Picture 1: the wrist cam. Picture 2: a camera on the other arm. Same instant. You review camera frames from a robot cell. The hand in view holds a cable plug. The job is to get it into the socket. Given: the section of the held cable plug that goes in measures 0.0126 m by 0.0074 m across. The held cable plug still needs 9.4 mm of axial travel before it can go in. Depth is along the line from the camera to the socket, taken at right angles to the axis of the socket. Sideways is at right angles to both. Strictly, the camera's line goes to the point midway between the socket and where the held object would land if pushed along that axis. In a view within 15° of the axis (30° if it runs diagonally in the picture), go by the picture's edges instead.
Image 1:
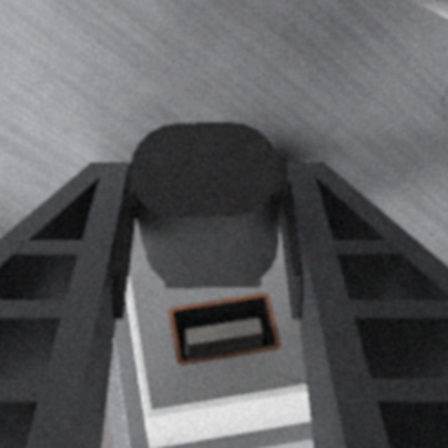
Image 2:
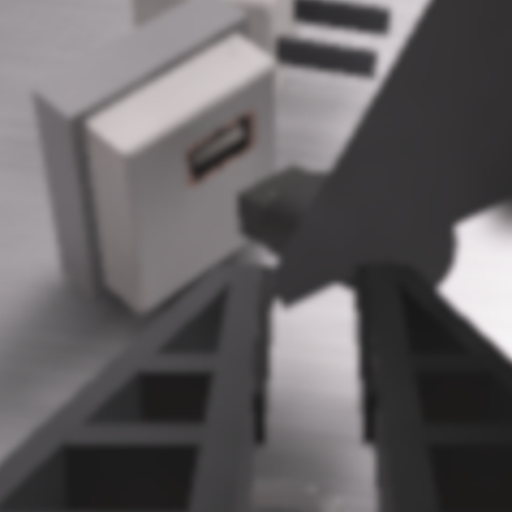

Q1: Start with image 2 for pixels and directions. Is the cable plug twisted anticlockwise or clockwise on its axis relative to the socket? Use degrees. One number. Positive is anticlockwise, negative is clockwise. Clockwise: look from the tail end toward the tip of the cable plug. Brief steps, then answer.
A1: Across its tip, its midline runs from (264, 177) to (266, 218)
Matched to the socket, that would run from (261, 179) to (269, 217)
So it's rolled about 10° clockwise
Answer: -10

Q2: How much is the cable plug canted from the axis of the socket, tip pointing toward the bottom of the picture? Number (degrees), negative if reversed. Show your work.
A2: Tip at (265, 198)
30 mm back along its center line: (415, 262)
If it were straight, that would be at (406, 306)
The difference has a component of 40.4 px toward the top of the picture
At about 6.96 px/mm, that's 40.4 / 6.96 = 5.8 mm
Its tail end leans asin(5.8 / 30) = 11° that way, so its tip points toward the bottom of the picture
Answer: 11

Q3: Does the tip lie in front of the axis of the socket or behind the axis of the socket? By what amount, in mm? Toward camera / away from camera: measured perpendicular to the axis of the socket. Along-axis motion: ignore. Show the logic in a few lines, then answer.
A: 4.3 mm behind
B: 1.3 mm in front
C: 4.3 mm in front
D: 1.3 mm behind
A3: Image 2: tip at (265, 198), socket at (221, 148)
Image 1: tip at (213, 261), socket at (223, 328)
Let g be the gap along the axis, d the offset away from image 2's camera, and s the offset downward in image 2
s ≈ 2.0 mm
In image 2 it looks 10.2 mm out along the axis: 0.83 g + 0.55 d = 10.2
In image 1 it looks -1.5 mm across the axis (right is positive): -0.69 d + 0.72 s = -1.5
Solving: g = 9.5 mm, d = 4.3 mm
Answer: A

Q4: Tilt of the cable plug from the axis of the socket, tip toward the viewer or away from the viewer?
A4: Away
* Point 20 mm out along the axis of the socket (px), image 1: (224, 244)
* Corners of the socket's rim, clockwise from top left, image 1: (172, 311), (264, 296), (276, 345), (181, 361)
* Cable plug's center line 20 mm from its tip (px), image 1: (207, 206)
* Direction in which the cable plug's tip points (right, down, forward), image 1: [0.04, 0.48, 0.88]
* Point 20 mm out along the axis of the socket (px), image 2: (310, 216)
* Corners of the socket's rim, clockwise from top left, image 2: (188, 150), (251, 111), (252, 146), (190, 185)
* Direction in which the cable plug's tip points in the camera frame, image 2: [-0.73, -0.27, 0.63]
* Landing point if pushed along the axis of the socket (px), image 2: (225, 167)
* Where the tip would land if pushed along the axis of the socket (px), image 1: (213, 299)

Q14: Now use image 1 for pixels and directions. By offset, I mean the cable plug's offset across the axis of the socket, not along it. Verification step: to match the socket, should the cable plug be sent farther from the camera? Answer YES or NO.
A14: NO

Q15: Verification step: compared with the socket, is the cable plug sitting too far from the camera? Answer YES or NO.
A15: YES
